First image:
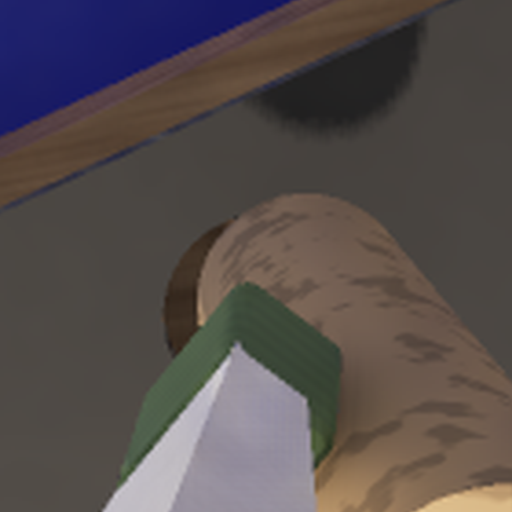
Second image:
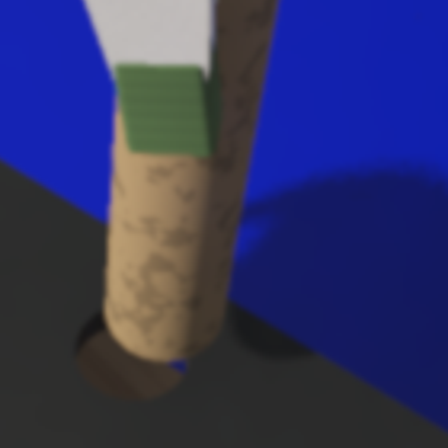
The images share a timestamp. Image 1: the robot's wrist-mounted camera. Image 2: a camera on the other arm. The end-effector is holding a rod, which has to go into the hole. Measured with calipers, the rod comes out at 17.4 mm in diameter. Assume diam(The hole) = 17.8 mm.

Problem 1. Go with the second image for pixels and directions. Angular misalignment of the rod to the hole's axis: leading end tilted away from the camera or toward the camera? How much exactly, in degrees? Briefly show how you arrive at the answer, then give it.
If it were straight, the rod would be seen about 35° from end-on
It's seen about 31° from end-on
Its rear end leans 35 - 31 = 4° toward the camera, so its leading end points away from the camera
Final answer: Away, 4°
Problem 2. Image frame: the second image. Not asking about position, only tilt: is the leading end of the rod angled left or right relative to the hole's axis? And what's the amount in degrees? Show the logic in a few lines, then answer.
Leading end at (164, 309)
30 mm back along its center line: (178, 191)
If it were straight, that would be at (180, 180)
The difference has a component of 1.4 px left
At about 7.6 px/mm, that's 1.4 / 7.6 = 0.2 mm
Its rear end leans asin(0.2 / 30) = 0° that way
Final answer: 0°
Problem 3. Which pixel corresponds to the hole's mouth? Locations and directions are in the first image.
(266, 315)
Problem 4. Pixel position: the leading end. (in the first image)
(304, 300)
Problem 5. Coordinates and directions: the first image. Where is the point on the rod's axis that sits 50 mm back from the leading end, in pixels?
(393, 460)
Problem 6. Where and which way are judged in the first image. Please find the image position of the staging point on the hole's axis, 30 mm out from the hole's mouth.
(286, 382)
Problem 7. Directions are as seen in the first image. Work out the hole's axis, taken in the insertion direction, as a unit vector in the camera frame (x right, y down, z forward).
[-0.11, -0.22, 0.97]
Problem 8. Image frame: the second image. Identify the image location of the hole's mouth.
(132, 351)
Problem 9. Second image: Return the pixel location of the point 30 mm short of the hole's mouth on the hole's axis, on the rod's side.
(143, 232)
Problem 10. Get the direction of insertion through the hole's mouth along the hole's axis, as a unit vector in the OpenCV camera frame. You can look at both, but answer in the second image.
[-0.04, 0.52, 0.85]
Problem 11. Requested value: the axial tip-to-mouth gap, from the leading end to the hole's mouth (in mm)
12.3 mm
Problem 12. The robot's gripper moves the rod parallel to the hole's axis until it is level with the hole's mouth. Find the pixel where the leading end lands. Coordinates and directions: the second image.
(158, 355)
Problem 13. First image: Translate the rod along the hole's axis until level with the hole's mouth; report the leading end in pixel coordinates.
(295, 277)
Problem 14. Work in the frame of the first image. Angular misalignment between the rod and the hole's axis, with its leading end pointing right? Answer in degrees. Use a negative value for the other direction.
-3
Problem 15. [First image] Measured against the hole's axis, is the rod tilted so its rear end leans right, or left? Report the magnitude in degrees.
Right, 3°
